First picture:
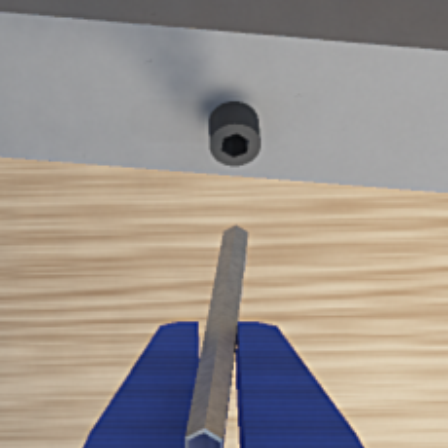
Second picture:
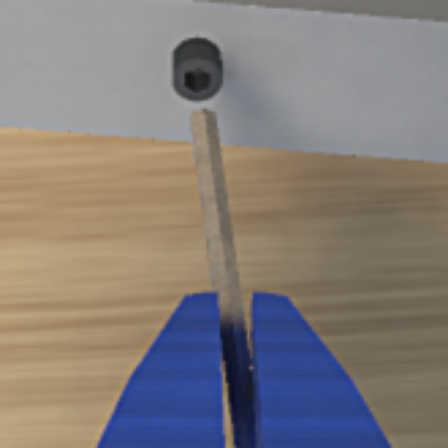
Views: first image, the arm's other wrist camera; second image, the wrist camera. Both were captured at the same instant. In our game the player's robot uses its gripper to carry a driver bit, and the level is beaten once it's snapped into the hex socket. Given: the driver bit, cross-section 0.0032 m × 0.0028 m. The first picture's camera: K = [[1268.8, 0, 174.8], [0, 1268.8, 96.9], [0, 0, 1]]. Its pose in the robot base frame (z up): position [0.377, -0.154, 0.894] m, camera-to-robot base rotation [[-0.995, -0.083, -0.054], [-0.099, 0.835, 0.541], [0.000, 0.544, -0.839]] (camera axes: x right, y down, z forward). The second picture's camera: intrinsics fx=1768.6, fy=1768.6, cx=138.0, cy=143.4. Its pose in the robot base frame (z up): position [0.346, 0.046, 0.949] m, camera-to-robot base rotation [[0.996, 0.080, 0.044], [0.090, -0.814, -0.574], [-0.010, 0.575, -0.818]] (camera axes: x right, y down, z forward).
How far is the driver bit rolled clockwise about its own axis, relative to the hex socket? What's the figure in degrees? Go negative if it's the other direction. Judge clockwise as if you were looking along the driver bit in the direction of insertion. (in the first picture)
-5

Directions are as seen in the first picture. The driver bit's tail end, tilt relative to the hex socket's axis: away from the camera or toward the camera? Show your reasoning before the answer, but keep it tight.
Tip at (235, 238)
30 mm back along its center line: (219, 349)
If it were straight, that would be at (248, 447)
The difference has a component of 83.1 px toward the camera
At about 7.9 px/mm, that's 83.1 / 7.9 = 10.5 mm
Its tail end leans asin(10.5 / 30) = 20° that way, so its tip points away from the camera
=> toward

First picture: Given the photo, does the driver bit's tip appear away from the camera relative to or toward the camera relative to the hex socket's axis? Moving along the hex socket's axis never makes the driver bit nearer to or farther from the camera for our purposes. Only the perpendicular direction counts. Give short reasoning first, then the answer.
The first picture: tip at (235, 238), hex socket at (235, 145)
The second picture: tip at (202, 115), hex socket at (197, 80)
Let g be the gap along the axis, d the offset away from the first picture's camera, and s the offset to the right in the first picture
s ≈ -0.6 mm
In the first picture it looks 10.3 mm out along the axis: 0.58 g + 0.82 d = 10.3
In the second picture it looks 4.0 mm out along the axis: 0.55 g - 0.84 d + 0.03 s = 4.0
Solving: g = 12.7 mm, d = 3.6 mm
=> away

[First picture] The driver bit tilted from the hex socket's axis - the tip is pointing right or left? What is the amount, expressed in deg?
right, 4 degrees

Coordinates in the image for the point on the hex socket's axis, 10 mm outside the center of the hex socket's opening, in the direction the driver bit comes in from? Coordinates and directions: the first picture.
(238, 197)

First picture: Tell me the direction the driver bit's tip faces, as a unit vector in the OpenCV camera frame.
[0.10, -0.22, 0.97]

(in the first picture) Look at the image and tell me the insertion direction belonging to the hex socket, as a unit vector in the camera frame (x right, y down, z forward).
[0.00, -0.54, 0.84]

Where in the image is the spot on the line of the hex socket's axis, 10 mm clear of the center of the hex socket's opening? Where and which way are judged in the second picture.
(198, 127)

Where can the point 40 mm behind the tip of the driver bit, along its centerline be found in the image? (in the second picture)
(246, 439)

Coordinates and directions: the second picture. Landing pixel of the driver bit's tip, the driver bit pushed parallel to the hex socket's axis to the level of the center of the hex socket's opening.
(200, 55)

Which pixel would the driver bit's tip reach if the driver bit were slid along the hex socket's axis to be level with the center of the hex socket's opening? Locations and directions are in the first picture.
(231, 169)
